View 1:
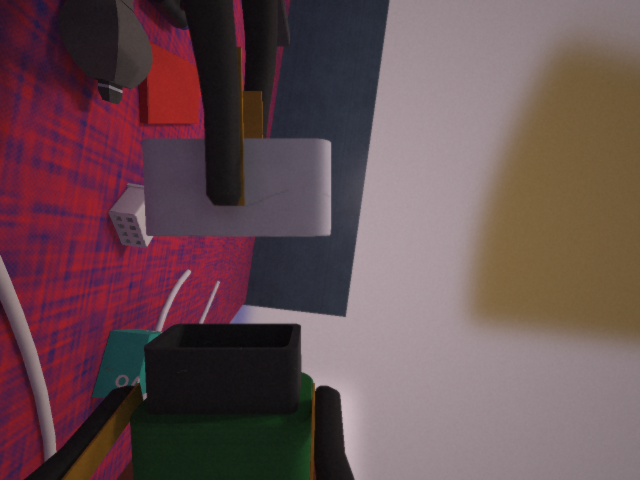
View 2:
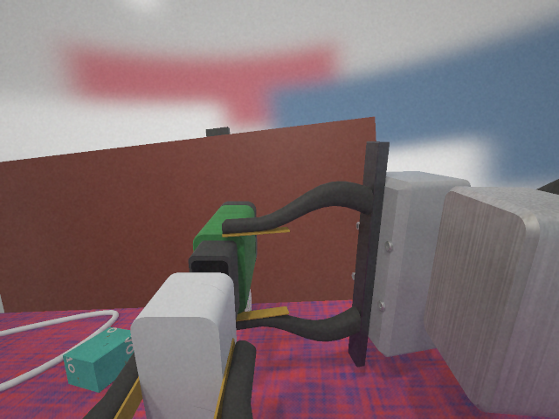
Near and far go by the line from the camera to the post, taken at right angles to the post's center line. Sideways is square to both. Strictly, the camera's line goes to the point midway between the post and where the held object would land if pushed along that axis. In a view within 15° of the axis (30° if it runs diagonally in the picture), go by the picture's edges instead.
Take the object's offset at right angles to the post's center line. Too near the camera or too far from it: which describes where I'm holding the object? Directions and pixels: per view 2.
Too near the camera.

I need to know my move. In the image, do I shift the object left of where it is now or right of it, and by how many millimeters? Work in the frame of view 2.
Left of it, 2.1 mm
